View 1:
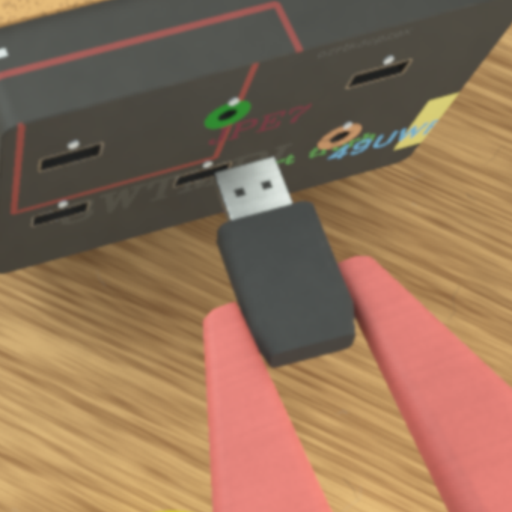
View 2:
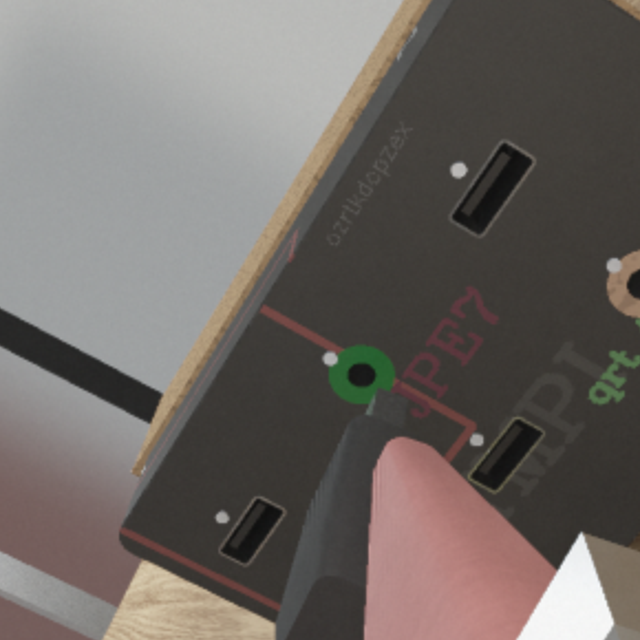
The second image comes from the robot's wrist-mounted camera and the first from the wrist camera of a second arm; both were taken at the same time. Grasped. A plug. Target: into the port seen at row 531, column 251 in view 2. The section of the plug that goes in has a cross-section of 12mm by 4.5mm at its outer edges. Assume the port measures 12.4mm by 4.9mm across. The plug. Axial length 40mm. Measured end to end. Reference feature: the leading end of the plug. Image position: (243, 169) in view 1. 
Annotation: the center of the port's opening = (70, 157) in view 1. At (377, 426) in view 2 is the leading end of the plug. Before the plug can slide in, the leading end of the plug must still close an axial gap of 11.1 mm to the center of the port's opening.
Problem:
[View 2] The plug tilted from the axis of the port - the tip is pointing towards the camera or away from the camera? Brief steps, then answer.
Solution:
If it were straight, the plug would be seen about 31° from end-on
It's seen about 34° from end-on
Its rear end leans 34 - 31 = 3° away from the camera, so its tip points towards the camera
So: Towards
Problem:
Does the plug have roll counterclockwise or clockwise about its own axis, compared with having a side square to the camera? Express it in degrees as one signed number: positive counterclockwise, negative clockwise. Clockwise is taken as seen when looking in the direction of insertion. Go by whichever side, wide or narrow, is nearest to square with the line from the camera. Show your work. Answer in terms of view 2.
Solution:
Across its tip, its midline runs from (361, 420) to (392, 432)
Square to the camera, that would run from (360, 422) to (393, 429)
So it's rolled about 12° clockwise
So: -12
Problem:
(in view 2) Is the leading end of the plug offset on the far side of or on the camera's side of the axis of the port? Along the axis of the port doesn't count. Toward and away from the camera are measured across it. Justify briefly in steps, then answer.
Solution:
View 2: tip at (377, 426), port at (251, 531)
View 1: tip at (243, 169), port at (70, 157)
Let g be the gap along the axis, d the offset away from view 2's camera, and s the offset to the right in view 2
s ≈ 16.2 mm
In view 2 it looks -16.8 mm out along the axis: 0.61 g + 0.79 d - 0.06 s = -16.8
In view 1 it looks 14.8 mm out along the axis: 0.9 g + 0.07 d + 0.42 s = 14.8
Solving: g = 11.1 mm, d = -28.6 mm
So: Camera's side
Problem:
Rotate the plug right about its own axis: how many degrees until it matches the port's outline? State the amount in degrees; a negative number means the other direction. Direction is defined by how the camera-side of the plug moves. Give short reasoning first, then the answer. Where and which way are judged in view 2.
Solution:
Across its tip, its midline runs from (361, 420) to (392, 432)
Matched to the port, that would run from (363, 418) to (391, 434)
So it's rolled about 10° left
So: +10
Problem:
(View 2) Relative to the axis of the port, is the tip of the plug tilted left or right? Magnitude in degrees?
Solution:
Right, 6 deg
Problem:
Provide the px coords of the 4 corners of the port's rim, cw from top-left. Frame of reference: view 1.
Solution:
(41, 159), (102, 142), (99, 155), (39, 171)
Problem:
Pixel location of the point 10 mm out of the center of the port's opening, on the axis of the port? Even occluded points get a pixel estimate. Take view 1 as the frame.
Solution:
(87, 201)
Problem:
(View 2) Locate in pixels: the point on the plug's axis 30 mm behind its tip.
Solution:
(344, 574)
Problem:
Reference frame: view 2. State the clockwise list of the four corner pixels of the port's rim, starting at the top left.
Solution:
(257, 496), (285, 510), (246, 565), (219, 551)
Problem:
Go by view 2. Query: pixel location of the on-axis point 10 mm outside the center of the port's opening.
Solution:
(243, 572)
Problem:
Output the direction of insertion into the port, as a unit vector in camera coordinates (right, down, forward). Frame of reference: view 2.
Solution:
[0.03, -0.43, 0.90]
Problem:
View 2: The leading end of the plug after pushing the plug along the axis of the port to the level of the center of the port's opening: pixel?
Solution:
(377, 387)
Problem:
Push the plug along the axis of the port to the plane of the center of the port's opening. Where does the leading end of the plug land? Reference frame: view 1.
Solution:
(222, 123)
